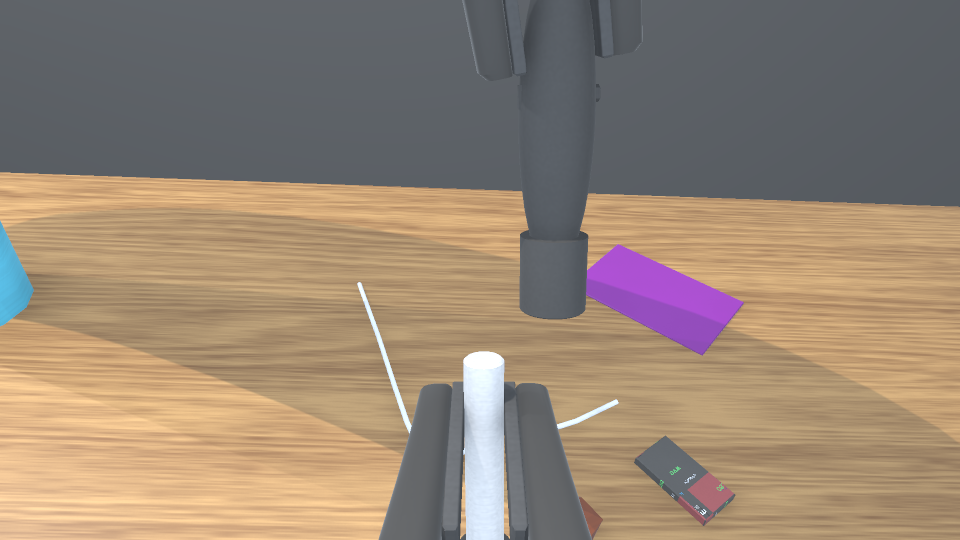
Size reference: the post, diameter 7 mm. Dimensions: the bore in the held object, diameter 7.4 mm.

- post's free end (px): (483, 358)
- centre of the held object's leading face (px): (552, 308)
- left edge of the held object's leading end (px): (519, 308)
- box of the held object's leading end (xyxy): [519, 298, 585, 320]
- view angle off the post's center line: 67°
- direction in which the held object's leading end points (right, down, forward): [0.01, 0.96, 0.28]
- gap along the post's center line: 1 mm
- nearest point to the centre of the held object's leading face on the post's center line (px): (483, 351)

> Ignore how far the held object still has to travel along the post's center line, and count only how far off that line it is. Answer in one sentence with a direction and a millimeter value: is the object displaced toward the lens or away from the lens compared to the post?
It is displaced 23 mm away from the lens.

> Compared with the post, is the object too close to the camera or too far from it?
Too far

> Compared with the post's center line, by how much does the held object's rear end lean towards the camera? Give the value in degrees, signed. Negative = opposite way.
+1

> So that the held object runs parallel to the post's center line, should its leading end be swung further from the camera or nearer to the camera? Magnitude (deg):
1° nearer
